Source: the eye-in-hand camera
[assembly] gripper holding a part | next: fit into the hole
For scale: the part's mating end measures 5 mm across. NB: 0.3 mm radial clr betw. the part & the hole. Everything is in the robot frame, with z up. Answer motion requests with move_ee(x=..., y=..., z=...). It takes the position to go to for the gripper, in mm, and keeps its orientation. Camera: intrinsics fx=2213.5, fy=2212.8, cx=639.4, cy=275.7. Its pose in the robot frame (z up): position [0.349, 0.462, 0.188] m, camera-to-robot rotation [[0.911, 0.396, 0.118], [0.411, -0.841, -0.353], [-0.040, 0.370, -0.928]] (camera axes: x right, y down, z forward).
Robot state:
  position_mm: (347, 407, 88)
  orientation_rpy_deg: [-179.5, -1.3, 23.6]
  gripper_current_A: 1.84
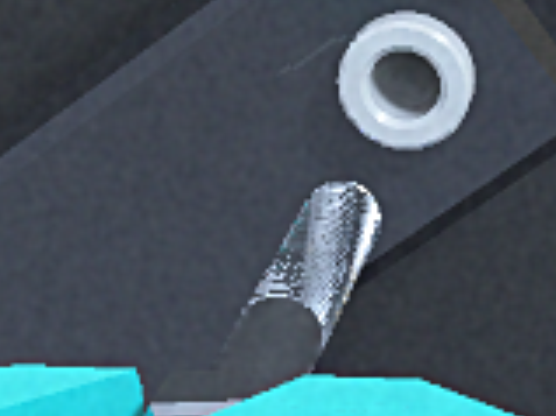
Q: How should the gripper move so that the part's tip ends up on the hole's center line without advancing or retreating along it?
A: move_ee(x=347, y=407, z=88)
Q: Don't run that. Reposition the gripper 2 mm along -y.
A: move_ee(x=347, y=405, z=88)
